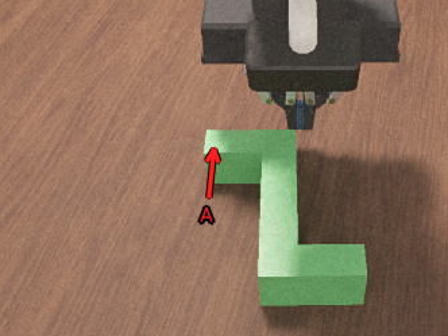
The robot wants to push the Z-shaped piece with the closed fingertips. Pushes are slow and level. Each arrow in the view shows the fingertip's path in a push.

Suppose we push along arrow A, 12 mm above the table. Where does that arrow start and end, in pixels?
From [208, 196] to [213, 149]

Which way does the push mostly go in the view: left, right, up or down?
up

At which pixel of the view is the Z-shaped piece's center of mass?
[279, 211]

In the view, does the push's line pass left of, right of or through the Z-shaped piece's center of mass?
Left of it

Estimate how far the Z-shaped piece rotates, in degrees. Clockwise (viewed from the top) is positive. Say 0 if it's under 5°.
10
